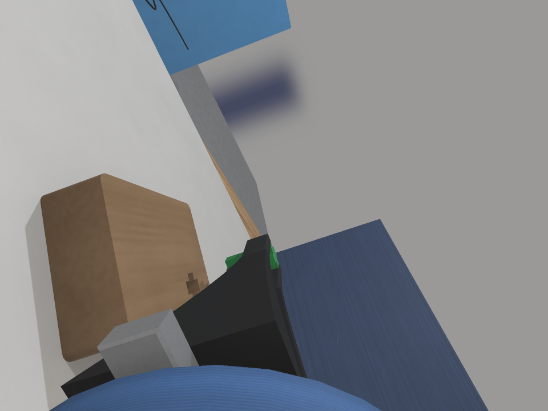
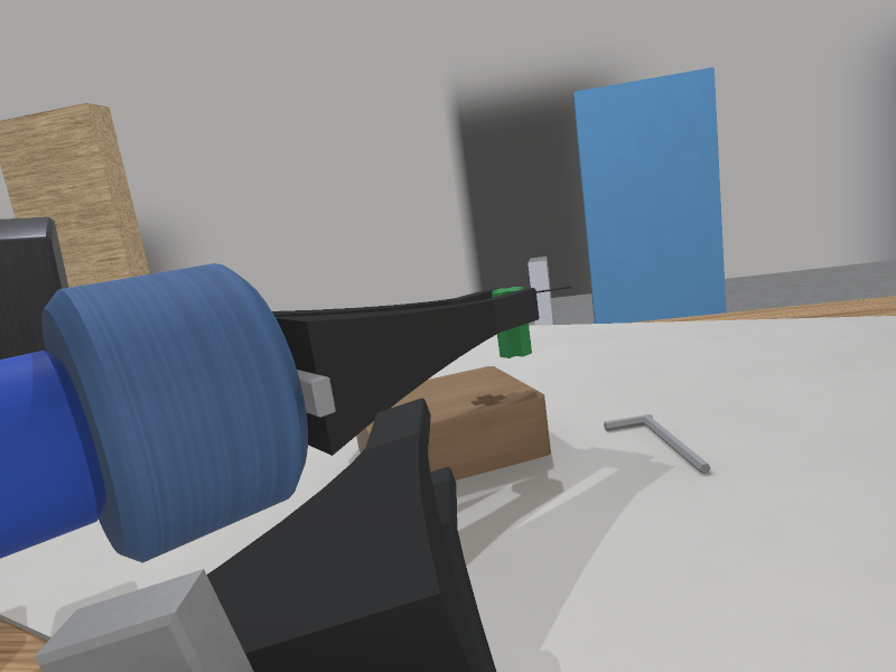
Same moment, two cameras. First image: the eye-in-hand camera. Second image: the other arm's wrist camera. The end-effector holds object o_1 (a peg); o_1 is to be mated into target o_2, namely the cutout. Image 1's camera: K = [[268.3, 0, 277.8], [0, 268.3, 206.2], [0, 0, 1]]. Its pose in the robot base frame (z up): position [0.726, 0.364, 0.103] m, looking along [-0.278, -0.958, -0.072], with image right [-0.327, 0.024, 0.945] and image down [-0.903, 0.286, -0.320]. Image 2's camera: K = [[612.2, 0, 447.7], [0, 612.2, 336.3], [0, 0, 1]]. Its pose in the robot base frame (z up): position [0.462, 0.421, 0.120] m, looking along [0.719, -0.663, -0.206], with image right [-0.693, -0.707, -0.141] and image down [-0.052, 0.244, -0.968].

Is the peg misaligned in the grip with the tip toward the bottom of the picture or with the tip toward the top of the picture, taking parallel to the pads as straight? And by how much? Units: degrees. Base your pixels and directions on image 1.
0°

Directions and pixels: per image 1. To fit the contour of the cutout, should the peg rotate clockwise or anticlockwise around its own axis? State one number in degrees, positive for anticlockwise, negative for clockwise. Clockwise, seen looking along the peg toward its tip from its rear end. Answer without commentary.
-23

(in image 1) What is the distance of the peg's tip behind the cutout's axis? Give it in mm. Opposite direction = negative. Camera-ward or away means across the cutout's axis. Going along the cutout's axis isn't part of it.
18

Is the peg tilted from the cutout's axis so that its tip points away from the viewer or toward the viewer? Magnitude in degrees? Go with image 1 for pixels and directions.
0°
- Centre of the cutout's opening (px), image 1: [193, 286]
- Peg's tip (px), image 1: [230, 269]
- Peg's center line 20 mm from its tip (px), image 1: [258, 260]
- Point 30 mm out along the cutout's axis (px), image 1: [240, 271]
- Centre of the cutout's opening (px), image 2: [488, 399]
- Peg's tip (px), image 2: [515, 353]
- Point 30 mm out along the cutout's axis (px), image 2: [480, 338]
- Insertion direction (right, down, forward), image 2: [0.14, 0.97, 0.21]
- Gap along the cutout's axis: 18 mm
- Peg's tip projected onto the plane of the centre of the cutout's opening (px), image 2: [520, 390]
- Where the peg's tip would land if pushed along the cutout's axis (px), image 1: [204, 278]
